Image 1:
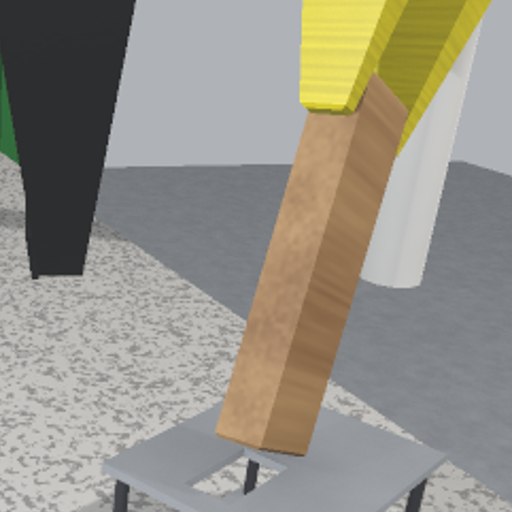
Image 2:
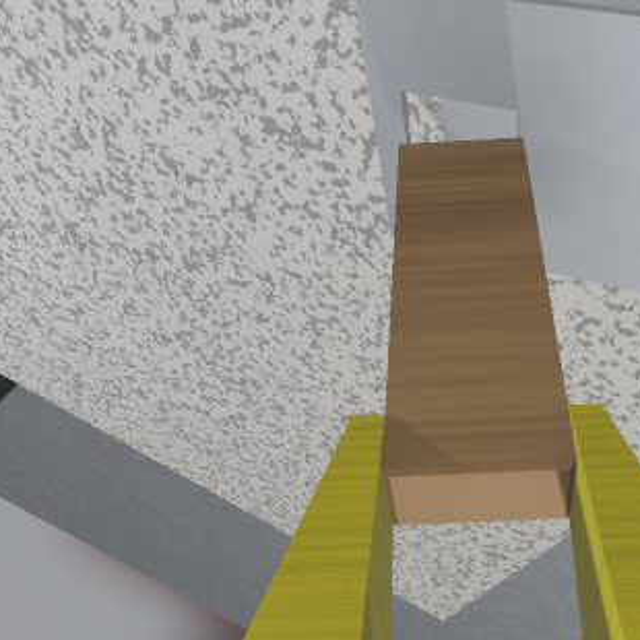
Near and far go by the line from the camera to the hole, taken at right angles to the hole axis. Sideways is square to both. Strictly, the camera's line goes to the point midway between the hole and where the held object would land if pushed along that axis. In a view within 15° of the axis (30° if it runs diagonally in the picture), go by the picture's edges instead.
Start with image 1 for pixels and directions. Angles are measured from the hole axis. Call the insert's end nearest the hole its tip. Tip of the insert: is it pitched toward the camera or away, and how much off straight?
Toward, 24°
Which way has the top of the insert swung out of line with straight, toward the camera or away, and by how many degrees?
Away from the camera, 24°
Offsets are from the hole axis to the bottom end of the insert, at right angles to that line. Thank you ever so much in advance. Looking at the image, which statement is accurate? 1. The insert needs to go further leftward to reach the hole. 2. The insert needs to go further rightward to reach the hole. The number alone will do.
1
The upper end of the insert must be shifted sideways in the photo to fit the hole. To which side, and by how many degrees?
Left, 7°
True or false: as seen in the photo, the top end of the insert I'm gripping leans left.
False
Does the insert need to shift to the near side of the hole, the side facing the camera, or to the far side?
near
